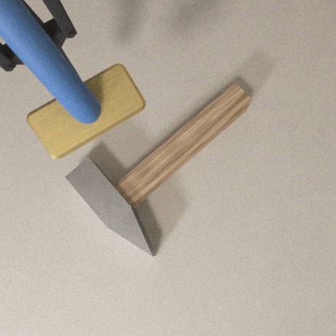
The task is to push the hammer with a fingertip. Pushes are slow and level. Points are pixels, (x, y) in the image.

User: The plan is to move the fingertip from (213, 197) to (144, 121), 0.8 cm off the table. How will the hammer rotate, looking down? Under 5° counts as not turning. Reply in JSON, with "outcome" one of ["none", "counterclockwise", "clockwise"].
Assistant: {"outcome": "counterclockwise"}
